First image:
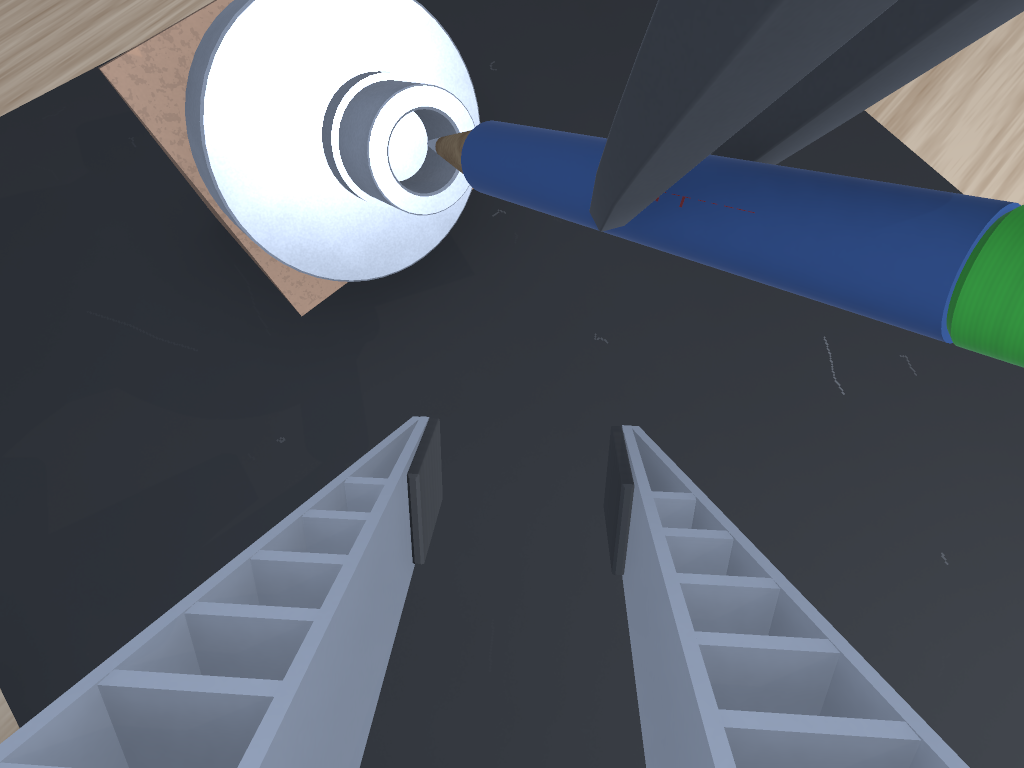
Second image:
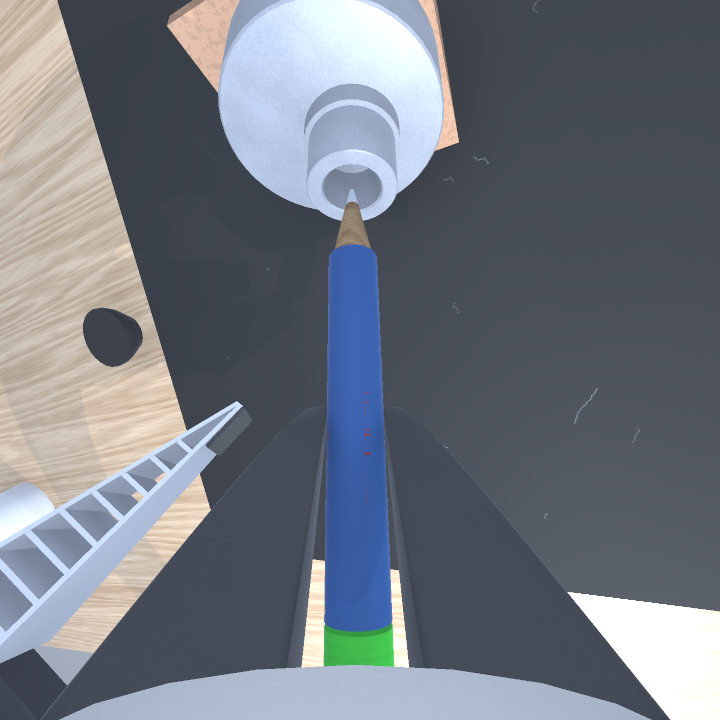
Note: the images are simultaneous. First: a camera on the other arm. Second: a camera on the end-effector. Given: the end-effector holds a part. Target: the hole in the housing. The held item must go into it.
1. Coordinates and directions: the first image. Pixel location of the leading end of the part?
(429, 143)

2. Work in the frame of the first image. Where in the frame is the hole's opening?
(426, 152)

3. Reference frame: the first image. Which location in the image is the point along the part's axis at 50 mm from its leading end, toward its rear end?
(541, 170)

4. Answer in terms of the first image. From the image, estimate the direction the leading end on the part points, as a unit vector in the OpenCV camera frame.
[-0.57, -0.40, 0.72]

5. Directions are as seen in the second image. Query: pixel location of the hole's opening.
(352, 190)

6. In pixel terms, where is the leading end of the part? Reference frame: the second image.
(351, 190)

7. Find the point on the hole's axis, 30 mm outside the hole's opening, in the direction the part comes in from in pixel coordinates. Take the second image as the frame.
(352, 257)

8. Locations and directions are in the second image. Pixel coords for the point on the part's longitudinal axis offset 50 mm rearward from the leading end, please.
(353, 311)

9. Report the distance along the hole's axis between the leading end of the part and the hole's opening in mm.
2.8 mm

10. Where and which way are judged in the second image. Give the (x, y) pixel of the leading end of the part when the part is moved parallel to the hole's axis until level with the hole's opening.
(351, 184)

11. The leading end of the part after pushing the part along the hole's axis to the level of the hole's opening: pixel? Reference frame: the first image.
(425, 142)

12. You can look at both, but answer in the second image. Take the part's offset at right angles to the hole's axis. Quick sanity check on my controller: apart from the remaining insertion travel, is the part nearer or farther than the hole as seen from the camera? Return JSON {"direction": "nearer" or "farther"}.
{"direction": "nearer"}

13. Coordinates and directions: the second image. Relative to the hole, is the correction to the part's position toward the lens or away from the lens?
Away from the lens

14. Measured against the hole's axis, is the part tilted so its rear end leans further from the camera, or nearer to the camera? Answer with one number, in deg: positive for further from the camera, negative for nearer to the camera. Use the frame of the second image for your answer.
-0.4

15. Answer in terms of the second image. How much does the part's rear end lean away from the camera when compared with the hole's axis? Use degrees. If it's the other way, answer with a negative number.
-0.4
